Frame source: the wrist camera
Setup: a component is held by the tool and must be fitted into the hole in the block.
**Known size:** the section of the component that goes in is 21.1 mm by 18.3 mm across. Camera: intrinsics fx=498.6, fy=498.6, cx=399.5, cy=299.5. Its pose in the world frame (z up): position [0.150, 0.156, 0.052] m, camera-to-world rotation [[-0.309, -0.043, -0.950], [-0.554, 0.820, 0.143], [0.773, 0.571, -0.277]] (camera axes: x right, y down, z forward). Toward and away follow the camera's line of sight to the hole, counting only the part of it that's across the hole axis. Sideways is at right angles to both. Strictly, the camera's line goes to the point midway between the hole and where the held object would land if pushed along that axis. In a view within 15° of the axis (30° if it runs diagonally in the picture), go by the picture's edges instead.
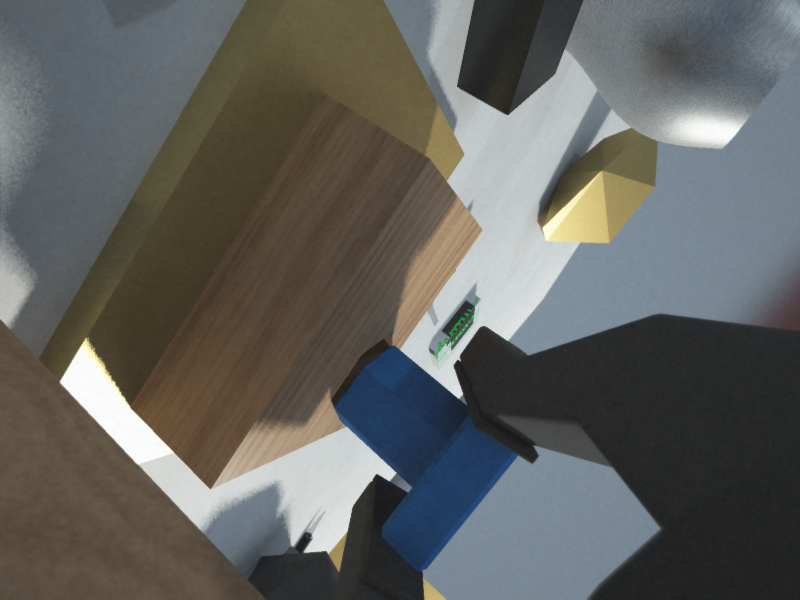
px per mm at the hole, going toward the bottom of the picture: 4.6

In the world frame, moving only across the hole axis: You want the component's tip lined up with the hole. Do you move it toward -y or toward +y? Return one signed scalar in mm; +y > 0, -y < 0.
-1.4
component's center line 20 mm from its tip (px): [435, 444]
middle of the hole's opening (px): [364, 373]

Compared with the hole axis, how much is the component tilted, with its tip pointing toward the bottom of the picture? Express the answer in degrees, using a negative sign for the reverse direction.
-2

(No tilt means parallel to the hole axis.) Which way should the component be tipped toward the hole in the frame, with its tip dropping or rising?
dropping

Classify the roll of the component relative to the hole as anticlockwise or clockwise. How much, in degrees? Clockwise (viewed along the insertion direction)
1° anticlockwise
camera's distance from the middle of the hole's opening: 11.1 cm

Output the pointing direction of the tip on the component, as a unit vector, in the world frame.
[-0.02, -0.03, -1.00]
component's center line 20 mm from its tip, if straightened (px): [437, 441]
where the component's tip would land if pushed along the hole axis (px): [360, 378]
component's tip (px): [365, 382]
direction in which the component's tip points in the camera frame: [-0.75, -0.59, 0.29]
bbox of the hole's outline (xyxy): [332, 334, 392, 411]

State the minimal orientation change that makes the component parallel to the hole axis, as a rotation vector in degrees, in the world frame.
[2, -1, 0]
